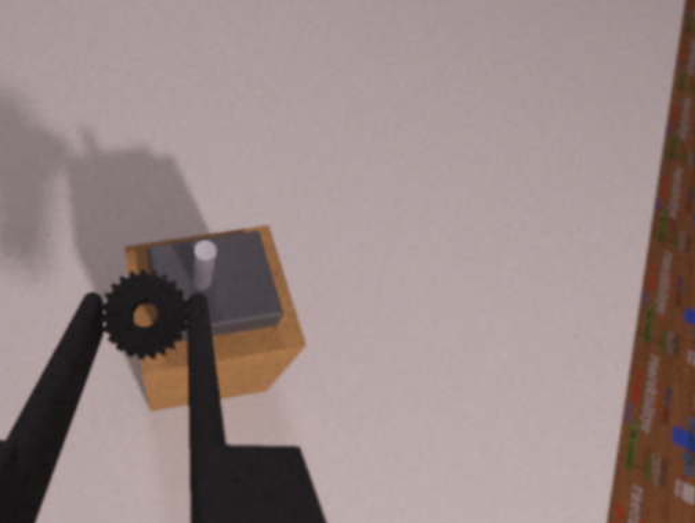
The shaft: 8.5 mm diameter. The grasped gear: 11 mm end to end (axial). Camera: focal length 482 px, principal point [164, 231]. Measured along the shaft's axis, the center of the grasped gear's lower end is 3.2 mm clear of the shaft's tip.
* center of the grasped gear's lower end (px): [146, 317]
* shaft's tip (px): [205, 250]
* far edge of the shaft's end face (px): [205, 240]
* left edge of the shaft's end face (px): [194, 250]
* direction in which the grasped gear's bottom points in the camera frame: [0.04, 0.30, 0.95]
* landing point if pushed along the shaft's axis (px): [147, 320]
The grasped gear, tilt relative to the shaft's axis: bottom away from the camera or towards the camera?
away
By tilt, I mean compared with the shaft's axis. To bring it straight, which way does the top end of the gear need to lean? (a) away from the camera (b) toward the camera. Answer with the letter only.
a
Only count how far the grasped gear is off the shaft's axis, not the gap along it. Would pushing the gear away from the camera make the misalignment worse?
No
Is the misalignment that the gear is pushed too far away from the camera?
No
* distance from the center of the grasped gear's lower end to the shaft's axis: 35.6 mm
